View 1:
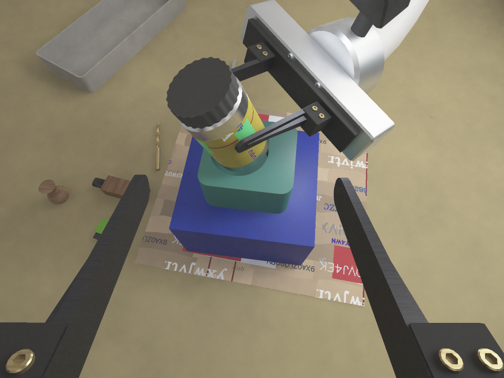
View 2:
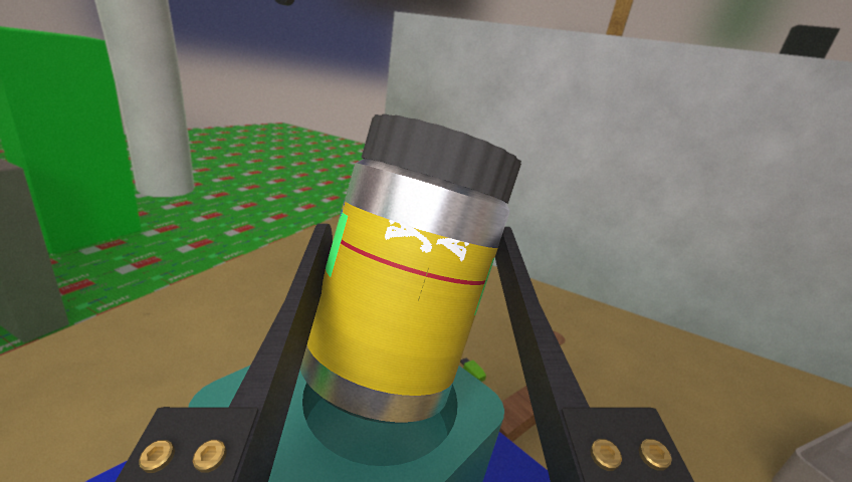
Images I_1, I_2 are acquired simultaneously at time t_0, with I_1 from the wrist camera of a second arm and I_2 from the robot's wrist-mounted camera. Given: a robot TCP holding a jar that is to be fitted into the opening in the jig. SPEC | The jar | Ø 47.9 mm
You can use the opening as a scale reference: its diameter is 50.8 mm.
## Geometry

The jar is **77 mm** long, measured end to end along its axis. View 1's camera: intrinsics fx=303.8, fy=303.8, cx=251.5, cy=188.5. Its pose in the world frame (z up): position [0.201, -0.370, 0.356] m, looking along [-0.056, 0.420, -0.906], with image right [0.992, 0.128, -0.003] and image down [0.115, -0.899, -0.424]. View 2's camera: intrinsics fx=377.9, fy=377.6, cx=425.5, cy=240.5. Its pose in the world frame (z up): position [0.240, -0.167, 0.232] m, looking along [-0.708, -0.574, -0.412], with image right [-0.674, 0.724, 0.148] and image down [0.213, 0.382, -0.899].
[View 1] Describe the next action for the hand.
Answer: Swing the jar's back end 19° right, pivoting on its leading end. Shift the jar 3 mm left and 2 mm away from the camera. Then slide it straight in.
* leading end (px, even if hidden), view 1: x=242, y=146
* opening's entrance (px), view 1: x=239, y=149
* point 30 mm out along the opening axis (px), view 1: x=237, y=129
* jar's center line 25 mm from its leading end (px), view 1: x=231, y=131
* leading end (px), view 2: x=374, y=378
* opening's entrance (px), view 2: x=382, y=392
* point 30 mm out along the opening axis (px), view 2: x=392, y=319
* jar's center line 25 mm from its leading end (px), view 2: x=396, y=306
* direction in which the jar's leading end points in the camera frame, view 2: [-0.29, 0.95, 0.11]
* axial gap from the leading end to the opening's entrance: 7 mm
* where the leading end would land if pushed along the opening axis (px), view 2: x=372, y=395
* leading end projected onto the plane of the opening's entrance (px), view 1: x=243, y=151
